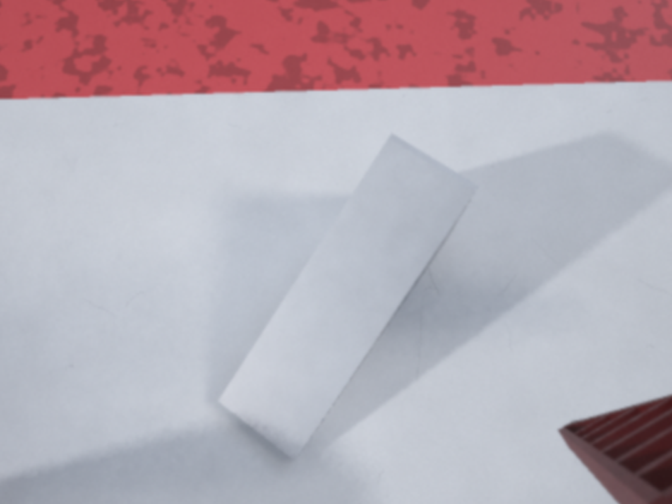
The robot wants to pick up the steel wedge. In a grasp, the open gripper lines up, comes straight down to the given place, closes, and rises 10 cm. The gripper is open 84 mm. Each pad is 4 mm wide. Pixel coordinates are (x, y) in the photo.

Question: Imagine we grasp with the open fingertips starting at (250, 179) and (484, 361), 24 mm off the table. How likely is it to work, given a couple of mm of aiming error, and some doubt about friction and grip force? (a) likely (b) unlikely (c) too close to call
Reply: a
